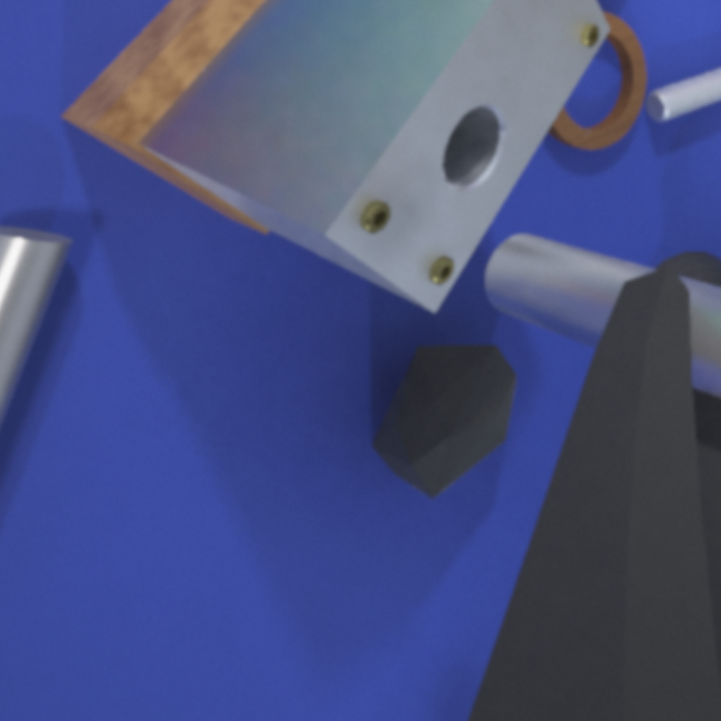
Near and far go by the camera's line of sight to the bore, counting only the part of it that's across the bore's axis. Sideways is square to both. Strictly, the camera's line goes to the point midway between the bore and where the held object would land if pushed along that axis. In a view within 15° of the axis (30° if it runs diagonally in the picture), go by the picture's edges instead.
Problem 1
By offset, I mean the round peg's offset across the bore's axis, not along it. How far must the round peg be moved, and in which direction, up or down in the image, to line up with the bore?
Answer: 14.6 mm up
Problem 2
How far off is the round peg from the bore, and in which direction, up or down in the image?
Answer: 14.6 mm down
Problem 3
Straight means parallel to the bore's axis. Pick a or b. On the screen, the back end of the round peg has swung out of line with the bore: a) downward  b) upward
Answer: b
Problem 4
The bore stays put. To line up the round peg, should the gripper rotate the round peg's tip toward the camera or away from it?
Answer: Rotate the tip 21° toward the camera.
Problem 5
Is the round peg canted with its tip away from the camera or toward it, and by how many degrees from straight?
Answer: Tip away from the camera, 21°
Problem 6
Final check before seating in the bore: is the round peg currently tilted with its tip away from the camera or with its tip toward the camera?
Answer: It is tilted with its tip 21° away from the camera.
